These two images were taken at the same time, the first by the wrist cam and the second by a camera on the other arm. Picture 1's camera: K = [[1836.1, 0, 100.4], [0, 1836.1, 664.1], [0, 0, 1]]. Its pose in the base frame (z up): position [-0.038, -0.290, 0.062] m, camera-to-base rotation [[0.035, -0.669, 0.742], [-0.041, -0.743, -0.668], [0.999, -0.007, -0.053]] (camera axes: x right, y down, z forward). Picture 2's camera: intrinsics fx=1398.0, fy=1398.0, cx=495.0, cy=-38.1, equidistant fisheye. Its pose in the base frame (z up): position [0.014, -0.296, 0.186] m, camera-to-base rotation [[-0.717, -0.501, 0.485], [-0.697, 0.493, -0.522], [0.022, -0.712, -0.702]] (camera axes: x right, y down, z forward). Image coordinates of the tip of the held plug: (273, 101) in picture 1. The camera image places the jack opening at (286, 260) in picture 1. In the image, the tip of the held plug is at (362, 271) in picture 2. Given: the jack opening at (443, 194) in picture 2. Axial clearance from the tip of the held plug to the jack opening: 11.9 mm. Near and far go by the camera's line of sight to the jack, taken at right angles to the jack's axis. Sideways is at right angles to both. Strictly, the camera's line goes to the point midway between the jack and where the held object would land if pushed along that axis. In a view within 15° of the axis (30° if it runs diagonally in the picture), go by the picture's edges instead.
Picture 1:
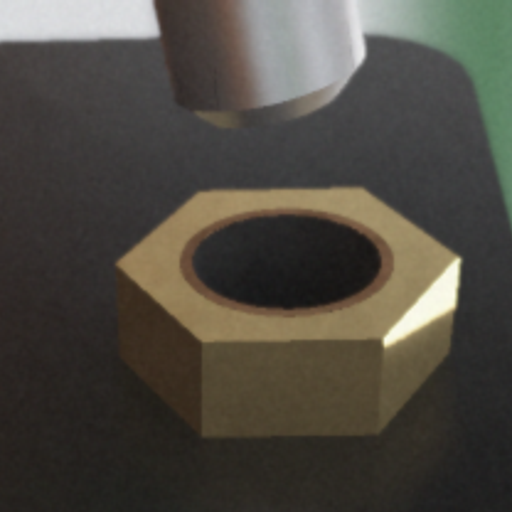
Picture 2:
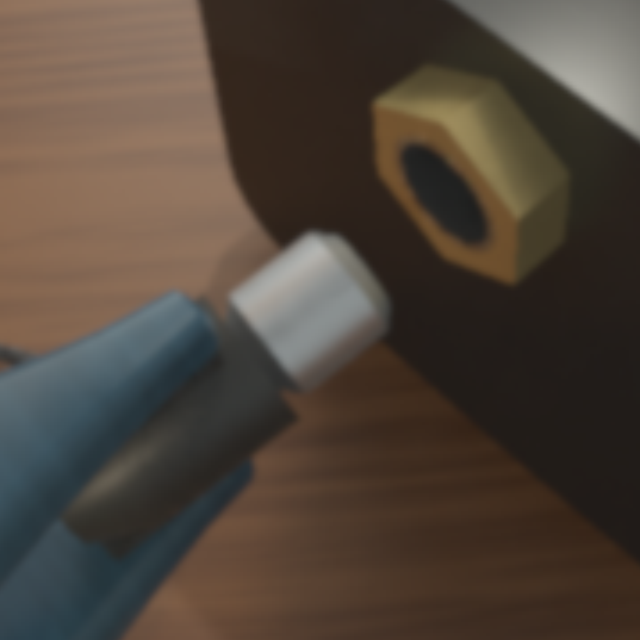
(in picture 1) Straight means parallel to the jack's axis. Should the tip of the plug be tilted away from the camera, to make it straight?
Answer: Yes

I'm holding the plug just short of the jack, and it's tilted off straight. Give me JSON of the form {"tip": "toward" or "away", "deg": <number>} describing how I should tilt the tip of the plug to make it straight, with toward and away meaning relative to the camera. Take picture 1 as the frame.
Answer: {"tip": "away", "deg": 6}
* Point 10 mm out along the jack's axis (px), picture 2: (372, 250)

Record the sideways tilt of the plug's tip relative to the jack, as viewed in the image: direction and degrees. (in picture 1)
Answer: Right, 12°

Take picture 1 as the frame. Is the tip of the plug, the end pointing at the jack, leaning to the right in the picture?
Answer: Yes
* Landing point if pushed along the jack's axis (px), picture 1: (269, 264)
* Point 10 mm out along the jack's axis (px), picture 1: (290, 124)
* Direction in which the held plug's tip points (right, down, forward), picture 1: [0.24, 0.80, 0.55]
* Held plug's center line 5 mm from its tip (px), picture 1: (258, 24)
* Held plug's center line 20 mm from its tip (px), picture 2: (204, 392)
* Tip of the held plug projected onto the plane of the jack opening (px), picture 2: (447, 203)
